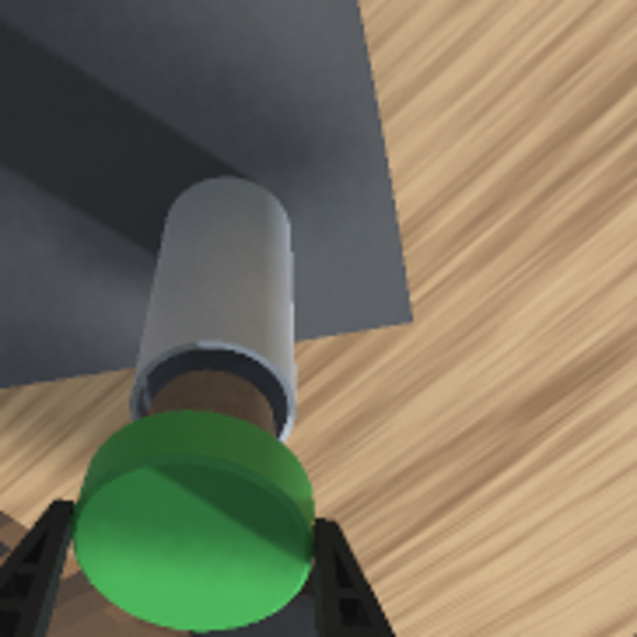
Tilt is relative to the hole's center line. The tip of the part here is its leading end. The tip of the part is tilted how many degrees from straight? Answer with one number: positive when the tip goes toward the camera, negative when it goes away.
-2°
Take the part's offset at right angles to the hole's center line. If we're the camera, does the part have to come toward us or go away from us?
toward us
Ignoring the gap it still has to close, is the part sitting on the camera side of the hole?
No
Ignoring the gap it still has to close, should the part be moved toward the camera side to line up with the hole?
Yes
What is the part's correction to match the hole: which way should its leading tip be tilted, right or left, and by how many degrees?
Left, 2 degrees
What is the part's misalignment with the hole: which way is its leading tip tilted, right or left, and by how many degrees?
Right, 2 degrees
